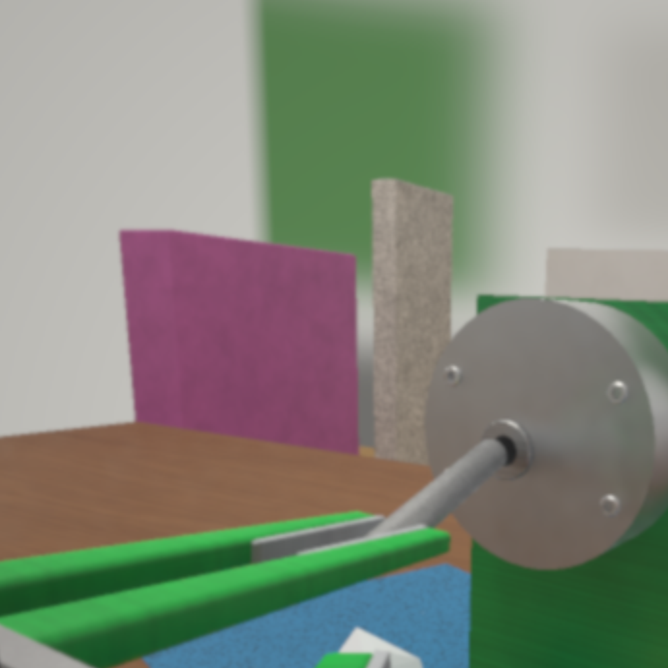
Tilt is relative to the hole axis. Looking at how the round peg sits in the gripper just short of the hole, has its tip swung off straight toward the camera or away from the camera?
Its tip has swung 6° away from the camera.

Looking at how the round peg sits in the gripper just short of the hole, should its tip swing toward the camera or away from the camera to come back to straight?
Its tip should swing 6° toward the camera.

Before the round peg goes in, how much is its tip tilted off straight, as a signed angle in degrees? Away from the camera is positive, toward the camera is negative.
+6°

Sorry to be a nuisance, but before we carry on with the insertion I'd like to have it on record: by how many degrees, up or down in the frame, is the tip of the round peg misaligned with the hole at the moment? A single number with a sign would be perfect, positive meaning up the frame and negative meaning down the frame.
+15°
